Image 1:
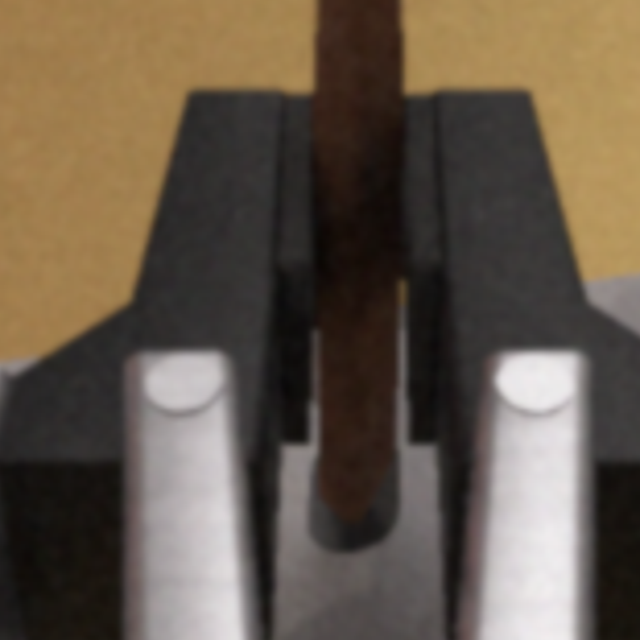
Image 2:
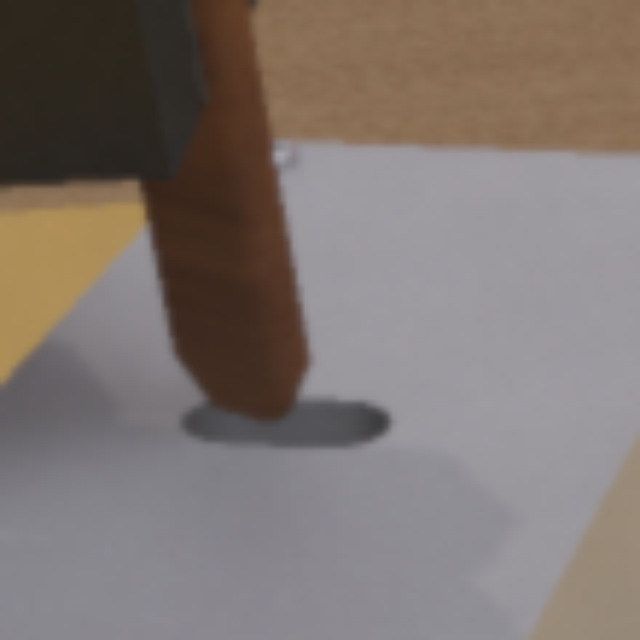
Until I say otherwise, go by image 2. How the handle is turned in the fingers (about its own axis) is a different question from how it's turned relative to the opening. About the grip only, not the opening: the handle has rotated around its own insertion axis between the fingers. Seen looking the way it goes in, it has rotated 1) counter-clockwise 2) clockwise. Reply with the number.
2
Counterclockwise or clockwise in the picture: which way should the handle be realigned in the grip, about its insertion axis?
counterclockwise
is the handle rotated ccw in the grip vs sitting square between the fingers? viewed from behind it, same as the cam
no
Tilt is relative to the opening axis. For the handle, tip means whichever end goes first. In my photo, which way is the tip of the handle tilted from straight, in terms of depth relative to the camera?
Away from the camera
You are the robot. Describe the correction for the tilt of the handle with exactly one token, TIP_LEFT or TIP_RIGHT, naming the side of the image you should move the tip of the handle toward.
TIP_LEFT
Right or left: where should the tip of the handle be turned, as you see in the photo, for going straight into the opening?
left
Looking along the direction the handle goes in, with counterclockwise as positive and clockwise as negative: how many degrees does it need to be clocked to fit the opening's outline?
22°
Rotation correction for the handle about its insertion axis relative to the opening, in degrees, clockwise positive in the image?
-22
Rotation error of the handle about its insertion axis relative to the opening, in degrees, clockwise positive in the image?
+22
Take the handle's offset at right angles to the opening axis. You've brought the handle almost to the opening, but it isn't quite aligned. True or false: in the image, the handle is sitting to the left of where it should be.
True
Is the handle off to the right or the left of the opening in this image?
The left
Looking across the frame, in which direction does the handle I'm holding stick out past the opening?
To the left.
